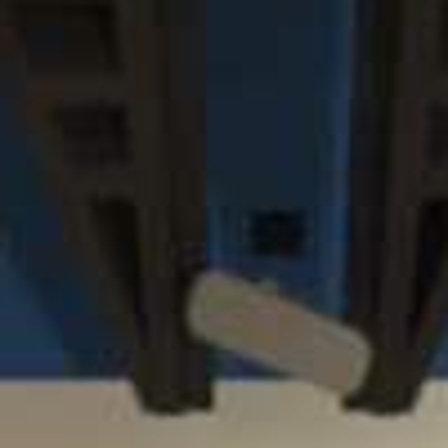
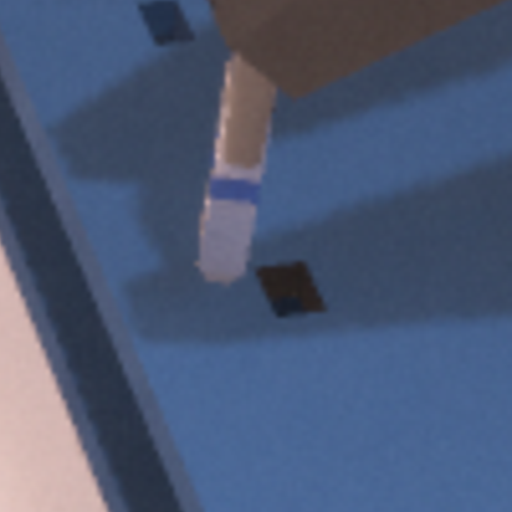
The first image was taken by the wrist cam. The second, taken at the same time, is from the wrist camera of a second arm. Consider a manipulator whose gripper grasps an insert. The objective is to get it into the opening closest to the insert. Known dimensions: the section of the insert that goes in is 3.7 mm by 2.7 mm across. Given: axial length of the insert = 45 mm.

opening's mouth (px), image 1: (278, 234)
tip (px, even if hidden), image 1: (279, 303)
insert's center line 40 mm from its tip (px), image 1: (279, 330)
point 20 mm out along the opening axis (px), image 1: (278, 236)
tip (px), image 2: (219, 272)
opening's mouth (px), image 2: (290, 289)
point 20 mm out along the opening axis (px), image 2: (339, 31)
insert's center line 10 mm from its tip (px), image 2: (240, 145)
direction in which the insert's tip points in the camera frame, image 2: [-0.10, 0.73, 0.67]
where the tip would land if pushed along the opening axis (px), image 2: (214, 300)
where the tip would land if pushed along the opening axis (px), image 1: (279, 302)
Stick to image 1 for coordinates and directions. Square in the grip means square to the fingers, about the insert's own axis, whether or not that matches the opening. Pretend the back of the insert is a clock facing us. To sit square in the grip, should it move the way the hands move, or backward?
It should move backward, 21°.
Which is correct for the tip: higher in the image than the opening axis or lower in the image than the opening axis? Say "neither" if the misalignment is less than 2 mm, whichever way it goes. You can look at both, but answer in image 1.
lower
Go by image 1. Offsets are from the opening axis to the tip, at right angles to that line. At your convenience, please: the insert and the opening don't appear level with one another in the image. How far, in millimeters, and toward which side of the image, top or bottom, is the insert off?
Toward the bottom, 4.7 mm
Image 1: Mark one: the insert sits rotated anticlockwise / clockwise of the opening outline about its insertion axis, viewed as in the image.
clockwise
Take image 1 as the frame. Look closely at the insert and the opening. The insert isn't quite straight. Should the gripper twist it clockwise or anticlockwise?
anticlockwise
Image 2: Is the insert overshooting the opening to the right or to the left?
left
